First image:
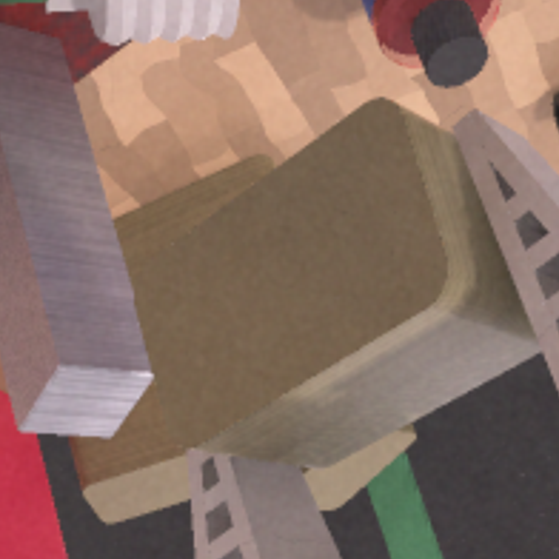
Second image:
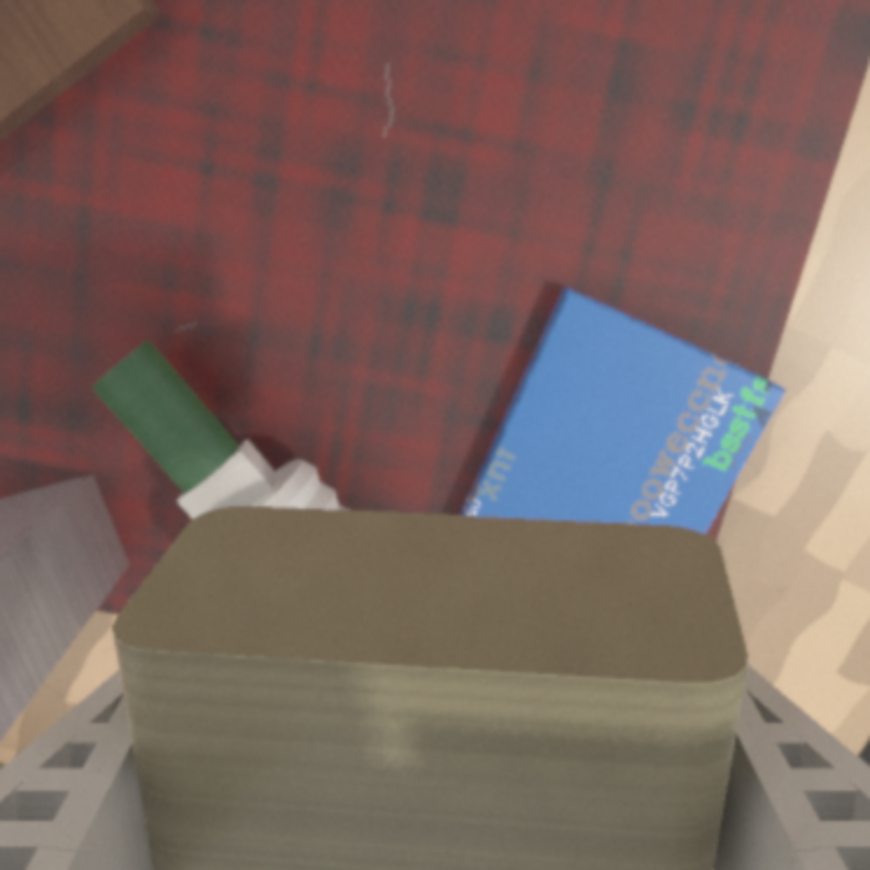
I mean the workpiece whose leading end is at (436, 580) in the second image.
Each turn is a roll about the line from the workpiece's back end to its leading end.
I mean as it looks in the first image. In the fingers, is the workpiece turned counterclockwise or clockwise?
clockwise

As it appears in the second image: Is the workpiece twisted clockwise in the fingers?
yes
